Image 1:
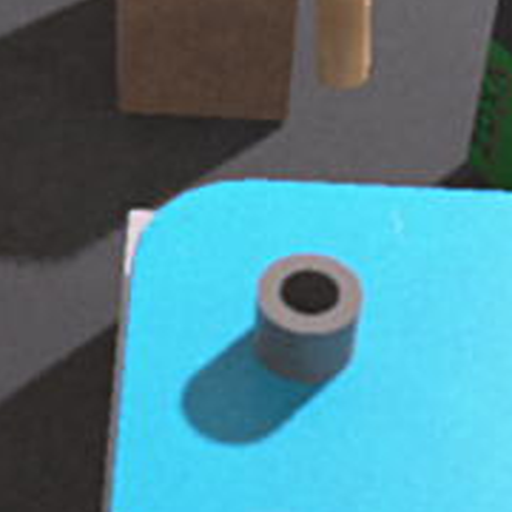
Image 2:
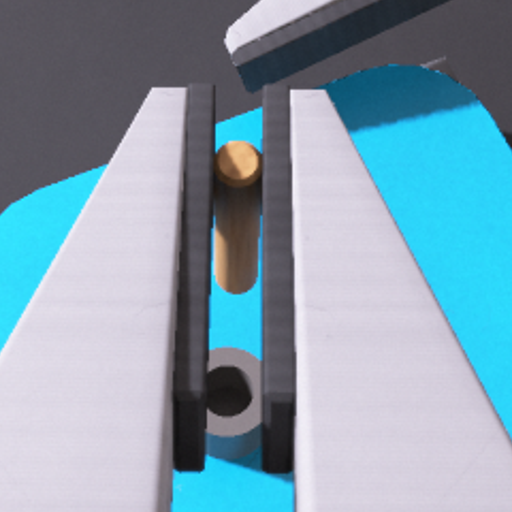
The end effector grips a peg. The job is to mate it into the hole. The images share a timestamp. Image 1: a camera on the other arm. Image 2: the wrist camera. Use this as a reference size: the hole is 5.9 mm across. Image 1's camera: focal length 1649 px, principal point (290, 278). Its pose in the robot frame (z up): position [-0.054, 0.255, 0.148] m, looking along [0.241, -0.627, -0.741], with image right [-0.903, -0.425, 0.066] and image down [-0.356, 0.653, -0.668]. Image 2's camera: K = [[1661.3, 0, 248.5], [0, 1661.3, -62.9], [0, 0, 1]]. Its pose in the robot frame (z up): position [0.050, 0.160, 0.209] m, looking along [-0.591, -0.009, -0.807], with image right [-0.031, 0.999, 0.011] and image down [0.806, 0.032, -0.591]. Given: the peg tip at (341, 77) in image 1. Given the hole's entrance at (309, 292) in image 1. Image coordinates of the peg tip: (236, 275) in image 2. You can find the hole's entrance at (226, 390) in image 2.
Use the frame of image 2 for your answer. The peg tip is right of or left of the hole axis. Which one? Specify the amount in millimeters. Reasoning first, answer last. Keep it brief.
Bottom at (236, 275), hole at (226, 390)
Gap along the axis ≈ 27.9 mm
Pushed straight in, it lands at (235, 382)
Its miss has a component of 8.1 px right
Scale that way ≈ 9.05 px/mm
Offset = 8.1 / 9.05 = 0.9 mm
Answer: Right, 0.9 mm
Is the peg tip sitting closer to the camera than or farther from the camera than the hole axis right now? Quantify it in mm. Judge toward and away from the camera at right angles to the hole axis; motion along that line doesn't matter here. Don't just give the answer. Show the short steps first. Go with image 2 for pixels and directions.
Image 2: bottom at (236, 275), hole at (226, 390)
Image 1: bottom at (341, 77), hole at (309, 292)
Let g be the gap along the axis, d the offset away from image 2's camera, and s the offset to the right in image 2
s ≈ 0.9 mm
In image 2 it looks 10.8 mm out along the axis: 0.36 g + 0.93 d - 0.01 s = 10.8
In image 1 it looks 17.7 mm out along the axis: 0.67 g - 0.23 d - 0.71 s = 17.7
Solving: g = 27.7 mm, d = 0.9 mm
Answer: Farther, 0.9 mm
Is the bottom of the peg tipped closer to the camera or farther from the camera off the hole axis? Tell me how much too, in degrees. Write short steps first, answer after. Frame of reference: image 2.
If it were straight, the peg would be seen about 25° from end-on
It's seen about 20° from end-on
Its top leans 25 - 20 = 5° closer to the camera, so its bottom points farther from the camera
Answer: Farther, 5 degrees
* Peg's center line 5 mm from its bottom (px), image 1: (342, 28)
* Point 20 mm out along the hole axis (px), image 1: (327, 137)
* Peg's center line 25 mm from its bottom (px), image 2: (237, 173)
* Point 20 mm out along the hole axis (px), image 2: (227, 317)
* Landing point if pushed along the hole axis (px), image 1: (315, 301)
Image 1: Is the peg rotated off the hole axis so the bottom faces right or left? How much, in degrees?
Right, 5 degrees
